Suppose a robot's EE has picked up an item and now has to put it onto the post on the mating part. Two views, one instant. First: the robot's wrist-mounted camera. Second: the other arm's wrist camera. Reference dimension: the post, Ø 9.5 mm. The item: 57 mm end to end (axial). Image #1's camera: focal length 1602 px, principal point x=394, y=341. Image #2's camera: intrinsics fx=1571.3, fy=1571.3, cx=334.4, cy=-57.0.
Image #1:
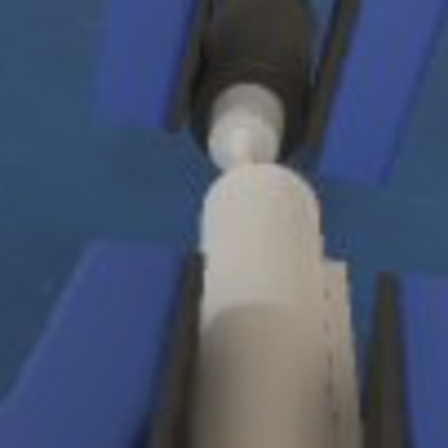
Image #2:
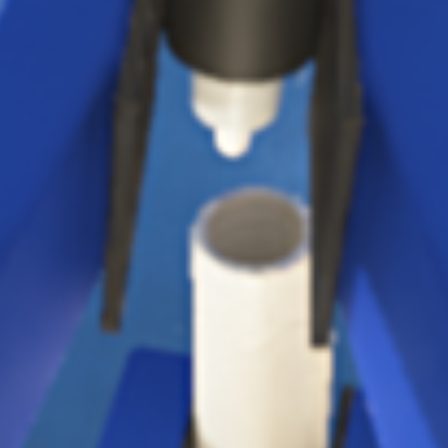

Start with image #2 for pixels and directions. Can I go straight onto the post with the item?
No. Swing the item's back end 3° left, pivoting on its leading end. Move the item 3.2 mm left. Then guide it straight on.

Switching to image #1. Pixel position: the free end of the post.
x=240, y=165

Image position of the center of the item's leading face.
x=261, y=214

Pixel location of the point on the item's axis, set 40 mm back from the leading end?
x=261, y=407

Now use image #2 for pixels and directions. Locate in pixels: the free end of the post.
x=232, y=144

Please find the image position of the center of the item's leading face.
x=255, y=229

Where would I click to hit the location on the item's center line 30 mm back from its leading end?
x=252, y=407

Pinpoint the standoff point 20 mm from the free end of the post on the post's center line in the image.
x=222, y=276

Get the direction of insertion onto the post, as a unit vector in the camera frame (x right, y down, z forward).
[0.10, -0.80, -0.59]

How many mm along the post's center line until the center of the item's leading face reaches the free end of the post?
12.0 mm

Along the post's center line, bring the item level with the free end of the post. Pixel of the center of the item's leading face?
x=263, y=147

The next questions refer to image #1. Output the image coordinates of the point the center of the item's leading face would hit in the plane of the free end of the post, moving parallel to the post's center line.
x=266, y=170

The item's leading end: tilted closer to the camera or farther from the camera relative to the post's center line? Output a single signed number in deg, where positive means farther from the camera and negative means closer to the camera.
0
